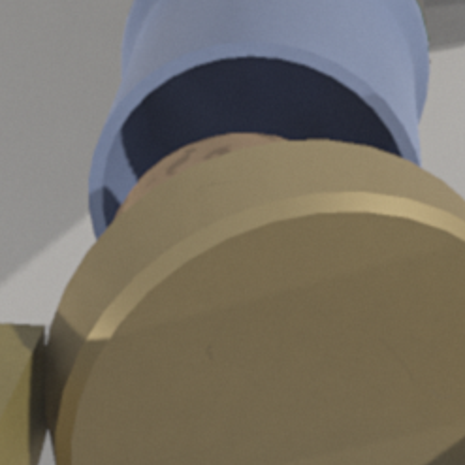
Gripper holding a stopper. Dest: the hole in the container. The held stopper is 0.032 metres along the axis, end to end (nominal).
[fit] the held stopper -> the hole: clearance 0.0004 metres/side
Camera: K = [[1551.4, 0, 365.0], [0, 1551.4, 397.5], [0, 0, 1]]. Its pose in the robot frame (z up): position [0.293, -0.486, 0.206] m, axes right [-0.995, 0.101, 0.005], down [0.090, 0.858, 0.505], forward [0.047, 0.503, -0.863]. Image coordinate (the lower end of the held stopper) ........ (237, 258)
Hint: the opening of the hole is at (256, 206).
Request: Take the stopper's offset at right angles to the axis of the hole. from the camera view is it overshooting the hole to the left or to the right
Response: to the left
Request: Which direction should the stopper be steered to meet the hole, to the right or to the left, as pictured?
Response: It should be steered to the right.
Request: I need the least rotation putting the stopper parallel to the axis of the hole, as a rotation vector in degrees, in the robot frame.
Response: [2, 15, 0]
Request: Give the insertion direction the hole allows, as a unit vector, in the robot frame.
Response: [0.00, 0.00, -1.00]
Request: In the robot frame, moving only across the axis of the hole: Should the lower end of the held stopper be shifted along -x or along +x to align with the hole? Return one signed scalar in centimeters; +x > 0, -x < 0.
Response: -0.19
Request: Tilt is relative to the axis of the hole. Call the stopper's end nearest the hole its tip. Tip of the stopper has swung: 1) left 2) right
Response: 1
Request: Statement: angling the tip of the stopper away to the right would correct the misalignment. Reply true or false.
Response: true
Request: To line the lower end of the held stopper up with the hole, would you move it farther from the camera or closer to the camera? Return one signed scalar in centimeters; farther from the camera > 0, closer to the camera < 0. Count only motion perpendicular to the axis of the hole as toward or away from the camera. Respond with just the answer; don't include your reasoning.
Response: -0.34
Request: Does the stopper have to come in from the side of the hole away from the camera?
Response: Yes
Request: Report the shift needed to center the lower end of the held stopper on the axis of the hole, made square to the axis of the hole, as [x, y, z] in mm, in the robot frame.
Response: [-1.9, -3.0, 0.0]
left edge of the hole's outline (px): (102, 182)
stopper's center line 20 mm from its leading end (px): (286, 364)
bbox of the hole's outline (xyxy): [103, 56, 411, 342]
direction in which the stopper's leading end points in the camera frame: [-0.26, -0.50, 0.83]
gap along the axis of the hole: 0.44 cm
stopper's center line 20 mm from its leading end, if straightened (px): (221, 366)
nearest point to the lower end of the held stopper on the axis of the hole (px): (254, 226)
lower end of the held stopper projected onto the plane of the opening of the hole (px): (240, 238)
